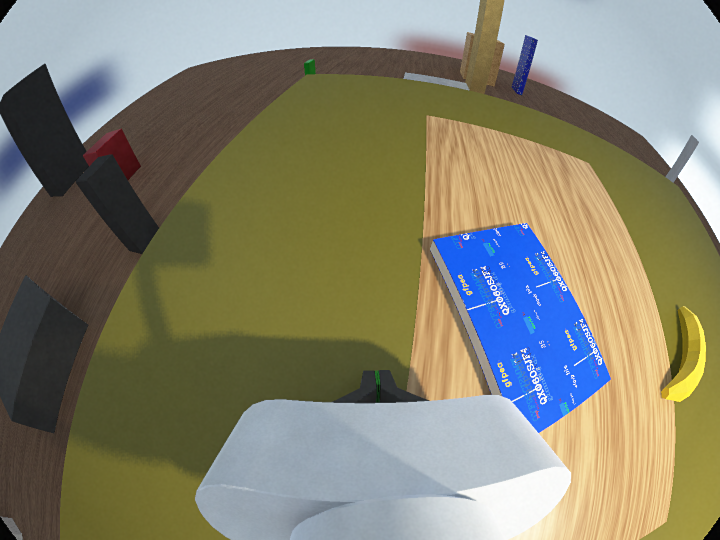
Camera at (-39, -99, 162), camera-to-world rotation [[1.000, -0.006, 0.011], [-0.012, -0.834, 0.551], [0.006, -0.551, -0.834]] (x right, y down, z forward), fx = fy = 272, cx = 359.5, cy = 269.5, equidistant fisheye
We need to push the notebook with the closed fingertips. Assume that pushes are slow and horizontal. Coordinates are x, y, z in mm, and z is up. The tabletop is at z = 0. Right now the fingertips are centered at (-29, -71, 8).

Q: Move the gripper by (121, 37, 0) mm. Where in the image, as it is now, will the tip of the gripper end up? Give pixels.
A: (538, 312)

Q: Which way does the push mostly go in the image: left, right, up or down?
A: right

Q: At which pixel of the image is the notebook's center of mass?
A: (527, 315)

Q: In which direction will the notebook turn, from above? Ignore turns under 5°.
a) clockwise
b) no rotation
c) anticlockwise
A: b

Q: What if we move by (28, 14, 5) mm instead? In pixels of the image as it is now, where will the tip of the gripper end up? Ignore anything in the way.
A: (424, 351)
